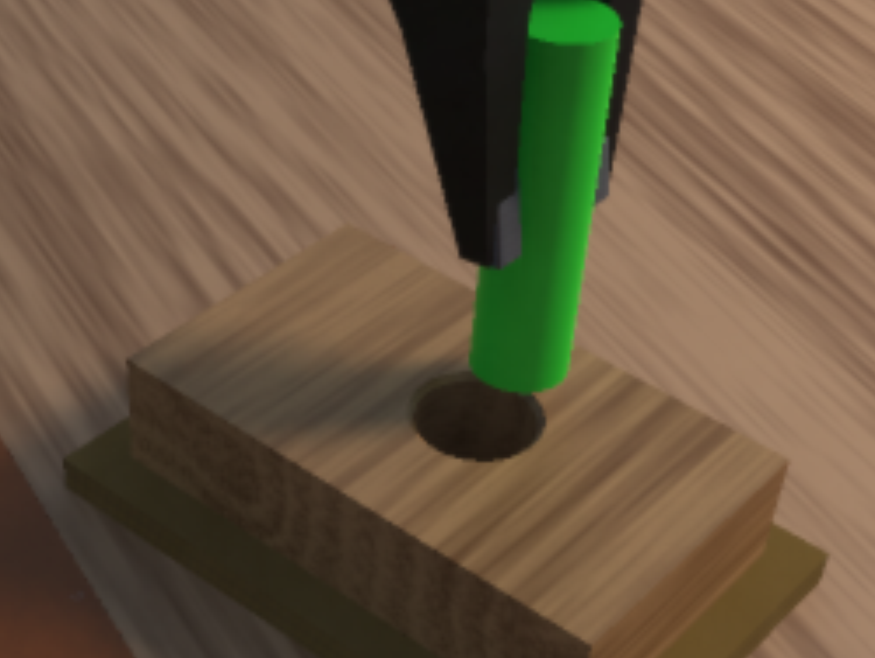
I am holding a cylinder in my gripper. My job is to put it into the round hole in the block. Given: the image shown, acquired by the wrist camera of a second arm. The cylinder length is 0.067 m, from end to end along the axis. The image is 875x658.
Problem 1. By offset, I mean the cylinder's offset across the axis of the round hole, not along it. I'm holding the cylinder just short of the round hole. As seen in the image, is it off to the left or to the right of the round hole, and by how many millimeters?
To the right, 6.4 mm

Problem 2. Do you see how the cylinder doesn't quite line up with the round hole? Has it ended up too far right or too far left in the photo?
It's ended up too far right.

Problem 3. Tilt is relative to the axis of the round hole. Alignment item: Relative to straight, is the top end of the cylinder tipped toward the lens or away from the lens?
The top end is tipped 3° away from the lens.

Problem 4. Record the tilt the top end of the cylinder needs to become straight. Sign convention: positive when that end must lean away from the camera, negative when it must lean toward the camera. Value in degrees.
-3°

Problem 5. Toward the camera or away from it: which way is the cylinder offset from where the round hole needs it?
Away
